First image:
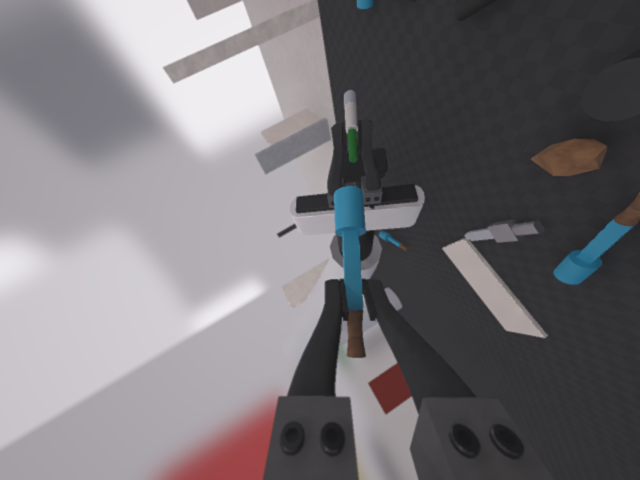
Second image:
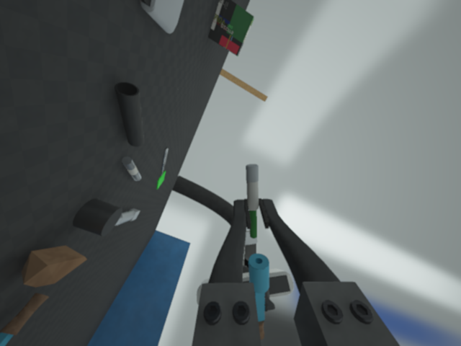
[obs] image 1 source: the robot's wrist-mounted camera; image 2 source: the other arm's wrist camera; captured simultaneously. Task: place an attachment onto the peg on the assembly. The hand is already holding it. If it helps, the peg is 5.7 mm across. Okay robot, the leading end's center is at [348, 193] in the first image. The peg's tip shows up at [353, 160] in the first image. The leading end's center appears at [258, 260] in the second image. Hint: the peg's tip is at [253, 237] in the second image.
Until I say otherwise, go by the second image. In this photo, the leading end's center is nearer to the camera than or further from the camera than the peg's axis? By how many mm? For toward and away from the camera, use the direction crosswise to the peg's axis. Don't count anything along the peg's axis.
further, 4.2 mm
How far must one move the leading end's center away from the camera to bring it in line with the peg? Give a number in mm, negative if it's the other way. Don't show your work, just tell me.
-4.2
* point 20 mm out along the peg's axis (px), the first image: [355, 187]
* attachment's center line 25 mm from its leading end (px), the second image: [259, 284]
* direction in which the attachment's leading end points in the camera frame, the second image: [-0.06, -0.97, -0.25]
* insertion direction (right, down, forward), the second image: [-0.06, -0.97, -0.25]
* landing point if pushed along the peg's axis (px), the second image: [258, 233]
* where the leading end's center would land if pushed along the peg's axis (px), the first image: [346, 157]
